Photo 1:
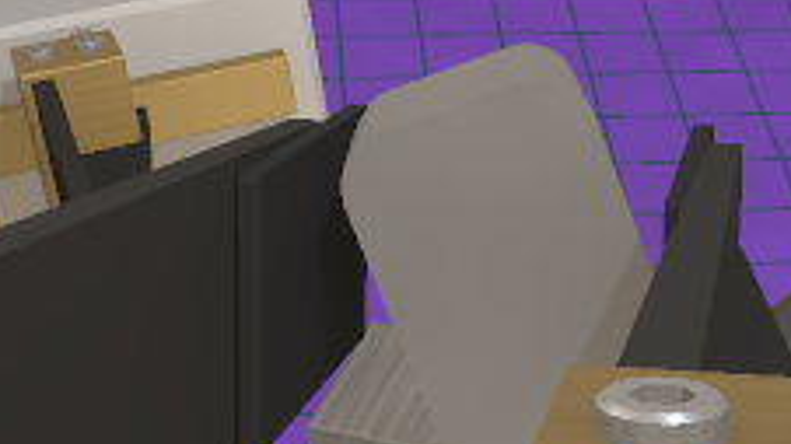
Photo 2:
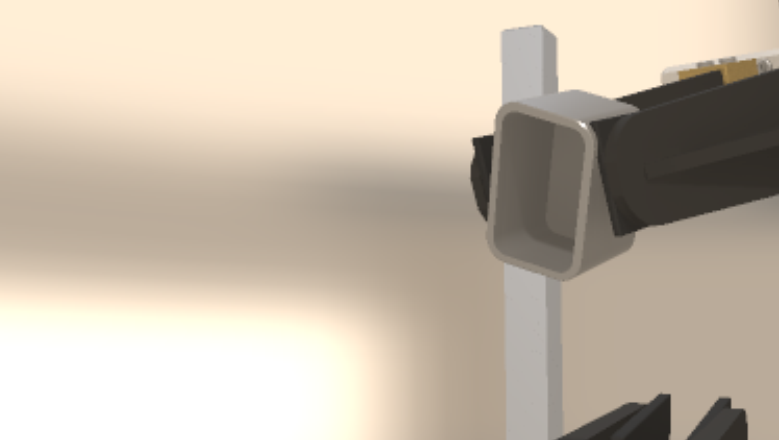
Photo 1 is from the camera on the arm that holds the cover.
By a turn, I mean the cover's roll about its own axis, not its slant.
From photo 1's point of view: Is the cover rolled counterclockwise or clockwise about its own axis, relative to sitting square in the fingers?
Counterclockwise
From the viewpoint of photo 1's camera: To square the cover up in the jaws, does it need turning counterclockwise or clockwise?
Clockwise
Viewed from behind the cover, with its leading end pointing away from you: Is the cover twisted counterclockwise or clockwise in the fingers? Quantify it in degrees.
Counterclockwise, 22.2 degrees
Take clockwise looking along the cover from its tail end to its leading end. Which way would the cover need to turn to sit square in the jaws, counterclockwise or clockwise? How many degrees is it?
Clockwise, 22.2 degrees
